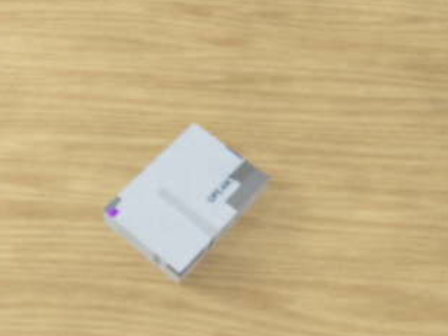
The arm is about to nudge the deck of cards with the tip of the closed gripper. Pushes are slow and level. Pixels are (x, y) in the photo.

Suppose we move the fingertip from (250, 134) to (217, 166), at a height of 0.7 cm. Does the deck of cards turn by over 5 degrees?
No.
